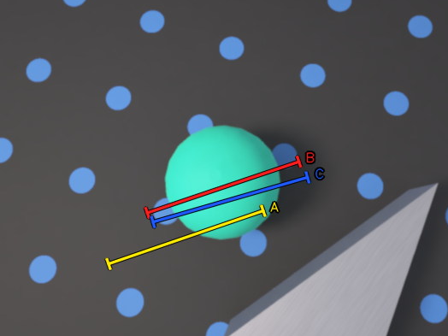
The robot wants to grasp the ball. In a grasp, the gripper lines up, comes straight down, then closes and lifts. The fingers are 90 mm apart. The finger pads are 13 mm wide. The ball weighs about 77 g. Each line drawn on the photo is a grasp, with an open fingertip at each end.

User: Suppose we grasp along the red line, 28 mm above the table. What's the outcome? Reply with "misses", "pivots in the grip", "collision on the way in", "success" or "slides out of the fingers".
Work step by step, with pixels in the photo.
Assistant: Open fingertips: [147, 212] and [298, 161]
Way in: clear.
The fingers overlap it by 34 mm from their tips.
Width at the pads: 62 mm
Once gripped, the pads press on it head-on.
Weight: about 77 g
Center of mass: [223, 181], 2 mm horizontally from the middle of where it's gripped
The pads can hold that.
Answer: success
